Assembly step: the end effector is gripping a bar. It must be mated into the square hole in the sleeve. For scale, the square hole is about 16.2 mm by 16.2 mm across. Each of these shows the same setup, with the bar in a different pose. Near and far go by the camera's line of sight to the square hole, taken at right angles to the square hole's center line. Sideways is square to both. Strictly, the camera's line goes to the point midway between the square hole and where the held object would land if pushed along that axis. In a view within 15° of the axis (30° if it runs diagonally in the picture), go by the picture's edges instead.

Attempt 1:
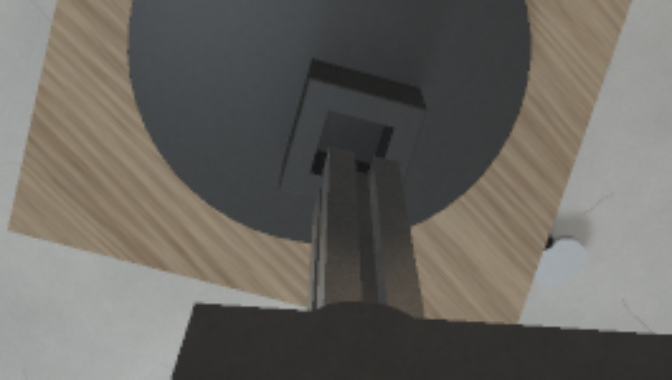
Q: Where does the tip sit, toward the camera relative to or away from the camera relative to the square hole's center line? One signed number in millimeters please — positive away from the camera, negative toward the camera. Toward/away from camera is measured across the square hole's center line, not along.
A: 0.1

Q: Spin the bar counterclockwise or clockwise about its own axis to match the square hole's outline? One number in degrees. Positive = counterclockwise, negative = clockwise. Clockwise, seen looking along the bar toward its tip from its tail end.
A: -2

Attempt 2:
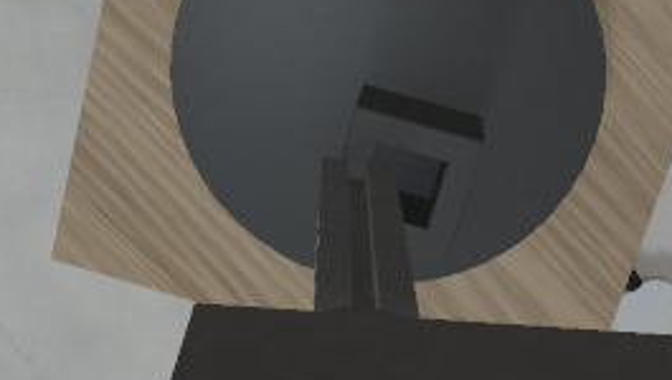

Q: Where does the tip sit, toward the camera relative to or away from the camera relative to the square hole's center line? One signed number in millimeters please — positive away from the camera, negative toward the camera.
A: 2.0

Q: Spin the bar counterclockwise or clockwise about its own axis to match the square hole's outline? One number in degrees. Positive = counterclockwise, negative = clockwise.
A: -10

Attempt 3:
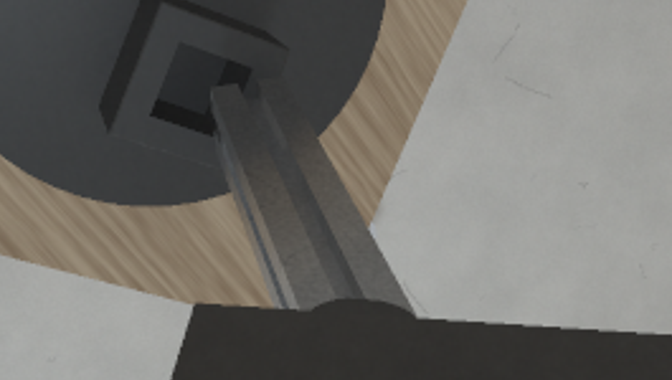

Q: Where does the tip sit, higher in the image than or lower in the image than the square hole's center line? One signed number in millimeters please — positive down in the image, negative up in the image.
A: 4.7

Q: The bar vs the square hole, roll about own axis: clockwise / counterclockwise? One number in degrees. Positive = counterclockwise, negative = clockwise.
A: 30

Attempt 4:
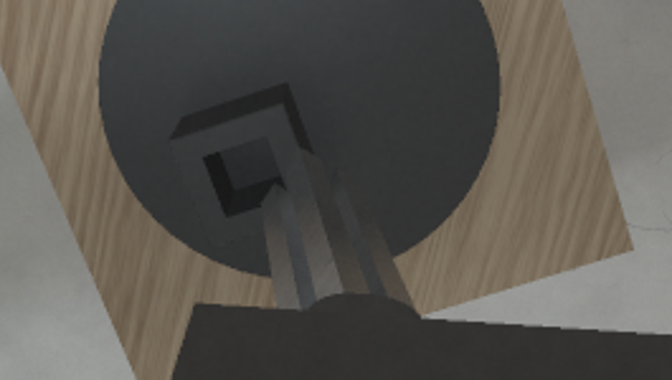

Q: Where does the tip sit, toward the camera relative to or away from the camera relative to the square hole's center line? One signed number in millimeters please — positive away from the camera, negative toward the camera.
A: -7.7

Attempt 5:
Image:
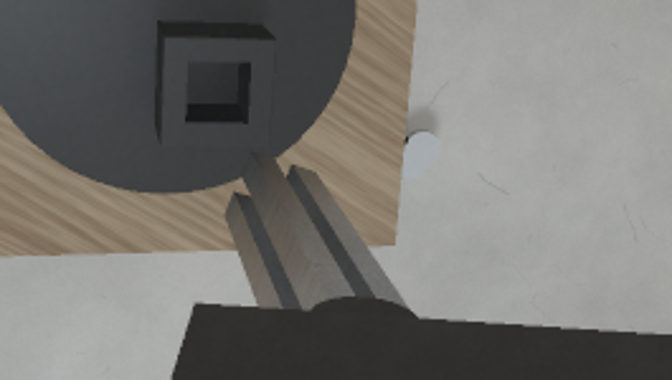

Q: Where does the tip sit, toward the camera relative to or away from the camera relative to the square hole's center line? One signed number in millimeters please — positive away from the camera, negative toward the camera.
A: 9.8

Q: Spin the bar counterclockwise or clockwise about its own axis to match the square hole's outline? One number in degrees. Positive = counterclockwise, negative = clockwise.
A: 19

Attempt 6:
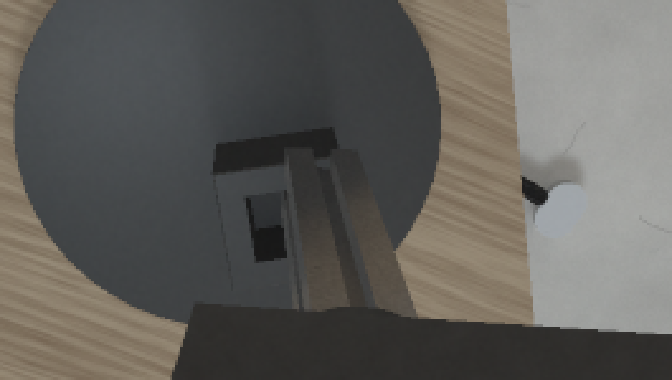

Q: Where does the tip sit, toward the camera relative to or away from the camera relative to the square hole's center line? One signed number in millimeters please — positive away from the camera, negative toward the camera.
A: -12.6

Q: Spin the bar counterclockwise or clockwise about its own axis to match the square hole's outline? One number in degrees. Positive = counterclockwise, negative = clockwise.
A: 12
